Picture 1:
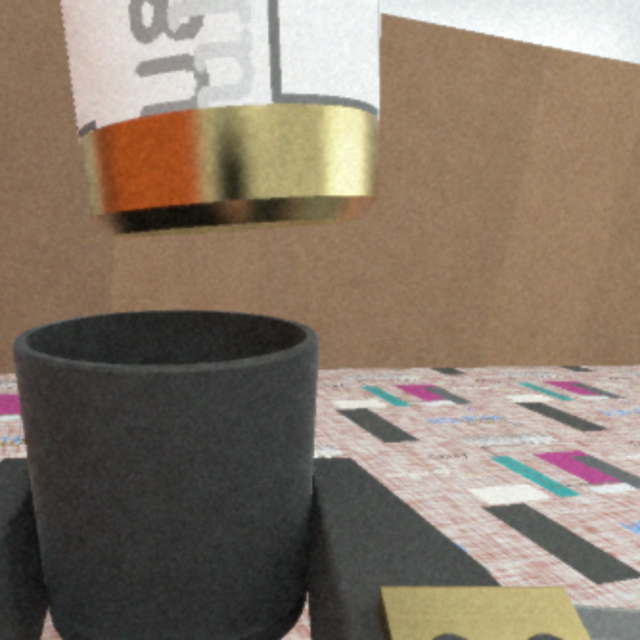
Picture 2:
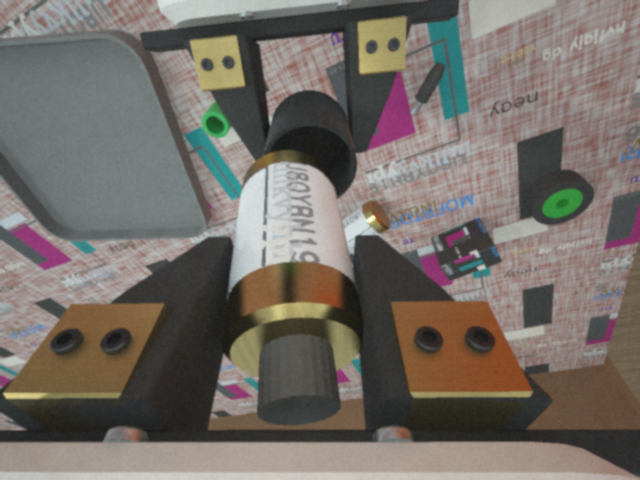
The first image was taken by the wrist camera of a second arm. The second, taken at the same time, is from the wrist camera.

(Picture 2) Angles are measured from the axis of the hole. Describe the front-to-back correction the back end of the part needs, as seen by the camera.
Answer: Leaning toward the camera
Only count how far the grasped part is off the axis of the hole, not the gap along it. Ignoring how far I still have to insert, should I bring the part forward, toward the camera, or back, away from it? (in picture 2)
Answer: I should bring it forward.
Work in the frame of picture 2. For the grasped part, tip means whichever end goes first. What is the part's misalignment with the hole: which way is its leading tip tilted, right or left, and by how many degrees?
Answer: Left, 4 degrees
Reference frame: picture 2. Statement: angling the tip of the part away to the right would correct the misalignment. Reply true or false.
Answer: true
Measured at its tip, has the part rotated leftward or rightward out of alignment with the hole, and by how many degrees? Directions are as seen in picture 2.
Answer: Leftward, 4°
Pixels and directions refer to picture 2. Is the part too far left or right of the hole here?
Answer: left
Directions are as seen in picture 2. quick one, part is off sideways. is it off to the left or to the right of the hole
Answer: to the left
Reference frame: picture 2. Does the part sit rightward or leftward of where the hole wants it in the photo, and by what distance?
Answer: Leftward, 7.9 mm
